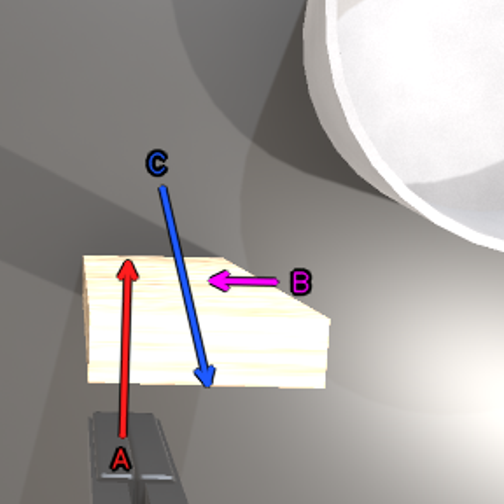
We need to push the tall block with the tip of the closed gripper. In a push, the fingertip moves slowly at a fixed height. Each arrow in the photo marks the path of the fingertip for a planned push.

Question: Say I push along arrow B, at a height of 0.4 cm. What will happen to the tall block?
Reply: It slides along with almost no turn.
